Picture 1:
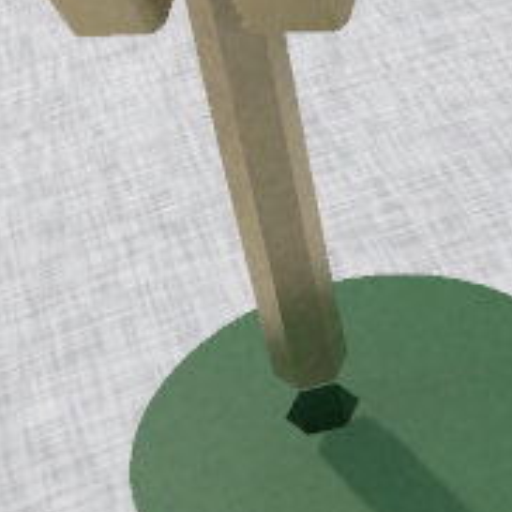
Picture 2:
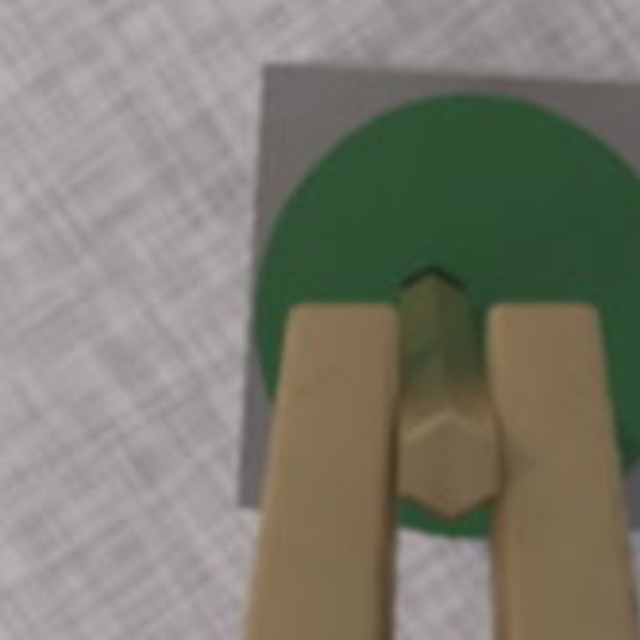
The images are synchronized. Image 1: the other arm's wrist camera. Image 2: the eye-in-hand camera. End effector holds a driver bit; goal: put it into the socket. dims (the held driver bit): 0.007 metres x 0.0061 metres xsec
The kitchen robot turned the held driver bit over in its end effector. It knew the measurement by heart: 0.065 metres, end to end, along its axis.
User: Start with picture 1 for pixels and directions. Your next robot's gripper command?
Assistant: Twist the driver bit 3.1° clockwise, as seen from its back end. Then slide it straight in.
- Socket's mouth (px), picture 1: (322, 408)
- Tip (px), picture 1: (311, 367)
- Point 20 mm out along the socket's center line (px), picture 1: (280, 239)
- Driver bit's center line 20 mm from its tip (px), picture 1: (272, 190)
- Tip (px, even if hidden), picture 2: (431, 309)
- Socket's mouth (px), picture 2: (432, 301)
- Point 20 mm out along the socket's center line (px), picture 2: (431, 333)
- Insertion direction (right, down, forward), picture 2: [0.00, 0.05, 1.00]
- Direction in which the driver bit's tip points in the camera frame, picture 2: [-0.02, 0.05, 1.00]
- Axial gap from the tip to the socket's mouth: 5 mm
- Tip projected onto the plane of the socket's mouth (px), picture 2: (431, 301)
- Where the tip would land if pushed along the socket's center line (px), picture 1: (321, 408)
